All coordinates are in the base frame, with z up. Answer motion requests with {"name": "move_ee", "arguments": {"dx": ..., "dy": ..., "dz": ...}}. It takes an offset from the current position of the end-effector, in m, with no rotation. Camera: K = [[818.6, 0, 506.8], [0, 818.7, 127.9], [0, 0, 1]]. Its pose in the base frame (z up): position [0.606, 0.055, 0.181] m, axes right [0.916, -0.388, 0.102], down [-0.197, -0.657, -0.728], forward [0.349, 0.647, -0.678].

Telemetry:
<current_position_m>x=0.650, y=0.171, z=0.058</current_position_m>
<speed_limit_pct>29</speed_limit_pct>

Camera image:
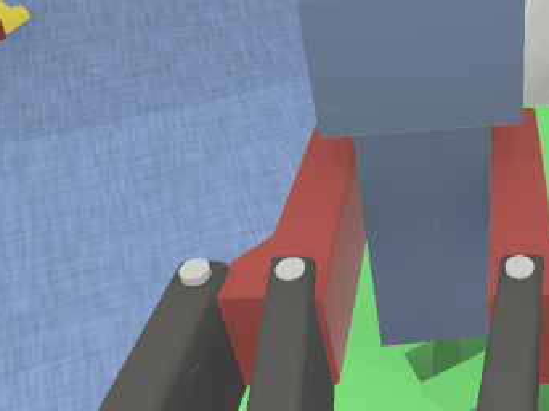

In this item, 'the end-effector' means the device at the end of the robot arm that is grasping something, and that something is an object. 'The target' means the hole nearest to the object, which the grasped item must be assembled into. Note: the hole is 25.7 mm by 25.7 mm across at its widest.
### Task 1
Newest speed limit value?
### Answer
29%

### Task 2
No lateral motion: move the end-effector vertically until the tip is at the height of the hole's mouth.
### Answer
{"name": "move_ee", "arguments": {"dx": 0.000, "dy": 0.000, "dz": -0.008}}
